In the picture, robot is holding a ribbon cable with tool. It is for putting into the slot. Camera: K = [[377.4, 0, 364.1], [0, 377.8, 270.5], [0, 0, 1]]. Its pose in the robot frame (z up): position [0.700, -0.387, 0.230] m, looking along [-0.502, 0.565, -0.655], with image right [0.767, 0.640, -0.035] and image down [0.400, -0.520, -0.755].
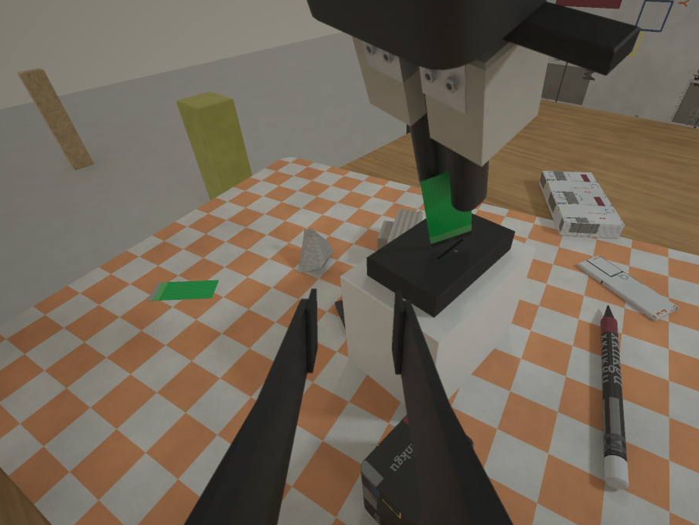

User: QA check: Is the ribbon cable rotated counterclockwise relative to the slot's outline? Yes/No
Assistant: No
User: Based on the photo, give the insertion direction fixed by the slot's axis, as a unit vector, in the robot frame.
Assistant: [0.00, 0.00, -1.00]
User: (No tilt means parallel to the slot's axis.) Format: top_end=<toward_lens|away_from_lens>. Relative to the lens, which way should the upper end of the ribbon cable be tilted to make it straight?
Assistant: top_end=away_from_lens
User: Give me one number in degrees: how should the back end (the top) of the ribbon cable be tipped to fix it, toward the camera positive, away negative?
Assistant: -23°
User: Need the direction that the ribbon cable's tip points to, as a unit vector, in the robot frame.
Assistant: [-0.07, 0.40, -0.91]
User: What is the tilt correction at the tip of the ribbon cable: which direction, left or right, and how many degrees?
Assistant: Left, 6°
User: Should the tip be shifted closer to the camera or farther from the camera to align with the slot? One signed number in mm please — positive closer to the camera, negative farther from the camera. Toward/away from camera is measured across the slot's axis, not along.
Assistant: -0.1
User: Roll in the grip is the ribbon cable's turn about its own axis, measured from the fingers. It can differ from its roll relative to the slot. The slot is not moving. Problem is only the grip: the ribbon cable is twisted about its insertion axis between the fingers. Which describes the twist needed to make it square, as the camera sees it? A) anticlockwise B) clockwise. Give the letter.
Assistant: A
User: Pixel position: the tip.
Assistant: (451, 240)
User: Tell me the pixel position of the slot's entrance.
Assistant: (450, 248)
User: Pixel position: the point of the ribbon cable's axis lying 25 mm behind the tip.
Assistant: (449, 214)
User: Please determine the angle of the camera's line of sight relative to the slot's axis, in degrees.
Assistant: 53
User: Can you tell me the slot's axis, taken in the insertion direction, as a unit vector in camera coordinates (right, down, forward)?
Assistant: [0.04, 0.75, 0.66]
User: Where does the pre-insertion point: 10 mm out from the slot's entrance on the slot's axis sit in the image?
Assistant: (452, 234)
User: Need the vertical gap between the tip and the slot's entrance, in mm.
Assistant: 5.8
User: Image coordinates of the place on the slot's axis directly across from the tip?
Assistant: (451, 240)
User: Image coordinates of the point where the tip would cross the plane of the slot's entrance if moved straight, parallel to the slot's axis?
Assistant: (449, 248)
